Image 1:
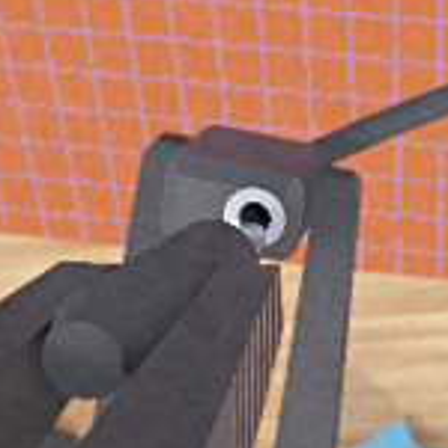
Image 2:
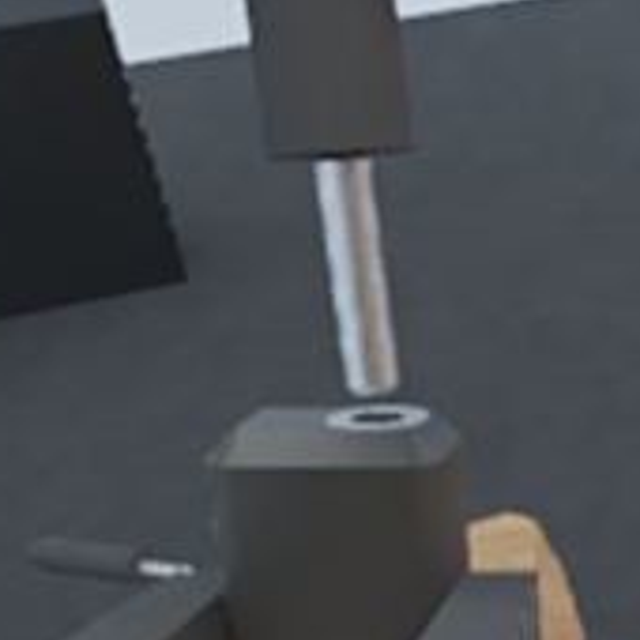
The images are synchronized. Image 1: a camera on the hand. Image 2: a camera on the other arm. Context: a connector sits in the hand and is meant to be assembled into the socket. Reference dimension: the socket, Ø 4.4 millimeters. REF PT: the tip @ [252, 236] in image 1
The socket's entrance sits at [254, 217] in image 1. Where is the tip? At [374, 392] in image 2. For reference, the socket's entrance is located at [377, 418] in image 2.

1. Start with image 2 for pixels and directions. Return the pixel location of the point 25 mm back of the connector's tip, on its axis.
[328, 56]

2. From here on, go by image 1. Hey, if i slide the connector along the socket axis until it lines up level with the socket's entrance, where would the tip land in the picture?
[256, 231]

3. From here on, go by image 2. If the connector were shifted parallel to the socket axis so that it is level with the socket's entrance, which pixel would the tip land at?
[377, 423]

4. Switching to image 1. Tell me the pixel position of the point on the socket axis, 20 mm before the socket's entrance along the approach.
[222, 264]

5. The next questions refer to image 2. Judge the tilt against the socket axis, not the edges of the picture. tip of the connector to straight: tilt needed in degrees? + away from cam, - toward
+7°

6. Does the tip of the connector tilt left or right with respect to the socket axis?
right

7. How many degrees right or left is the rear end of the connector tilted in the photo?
3° left.

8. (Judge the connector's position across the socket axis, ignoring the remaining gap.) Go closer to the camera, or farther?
Farther.

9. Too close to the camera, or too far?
Too close.

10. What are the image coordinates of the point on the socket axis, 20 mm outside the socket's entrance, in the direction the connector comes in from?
[353, 158]

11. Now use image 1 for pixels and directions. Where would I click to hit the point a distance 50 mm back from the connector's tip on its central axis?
[118, 334]

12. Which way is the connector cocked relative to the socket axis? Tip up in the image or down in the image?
down

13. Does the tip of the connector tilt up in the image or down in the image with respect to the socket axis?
down
